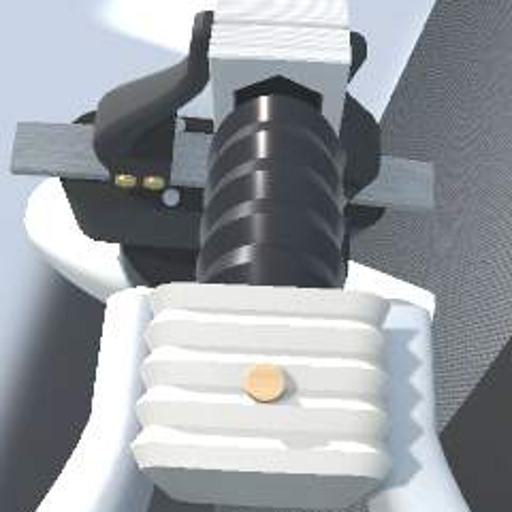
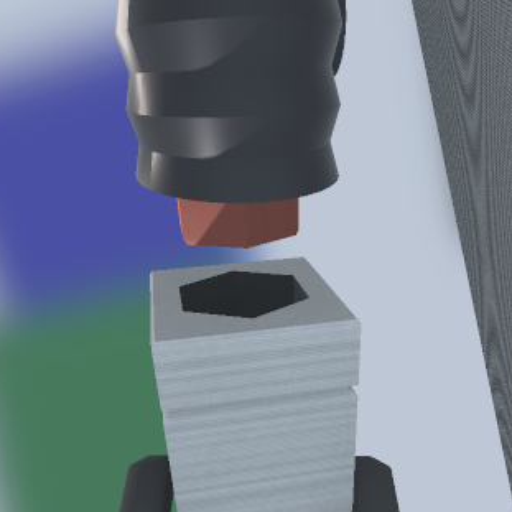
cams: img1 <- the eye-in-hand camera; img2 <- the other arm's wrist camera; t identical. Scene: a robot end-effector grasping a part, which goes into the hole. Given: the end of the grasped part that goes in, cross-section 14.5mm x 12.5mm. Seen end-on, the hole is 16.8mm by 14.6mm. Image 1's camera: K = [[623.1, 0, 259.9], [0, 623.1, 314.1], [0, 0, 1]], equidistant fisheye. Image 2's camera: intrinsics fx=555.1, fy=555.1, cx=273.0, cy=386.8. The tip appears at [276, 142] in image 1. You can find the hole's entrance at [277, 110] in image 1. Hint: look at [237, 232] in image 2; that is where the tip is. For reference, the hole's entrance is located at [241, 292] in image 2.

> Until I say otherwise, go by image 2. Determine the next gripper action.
It's lined up and straight, so guide it straight in.
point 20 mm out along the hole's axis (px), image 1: [273, 210]
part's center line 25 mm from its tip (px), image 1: [270, 283]
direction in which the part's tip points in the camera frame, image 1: [0.05, -0.92, 0.40]
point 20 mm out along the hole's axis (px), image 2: [229, 104]
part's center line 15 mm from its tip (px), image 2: [227, 80]
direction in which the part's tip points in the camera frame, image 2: [0.03, 0.87, 0.50]
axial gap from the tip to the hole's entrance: 7.1 mm
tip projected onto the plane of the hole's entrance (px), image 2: [241, 292]
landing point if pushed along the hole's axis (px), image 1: [277, 110]
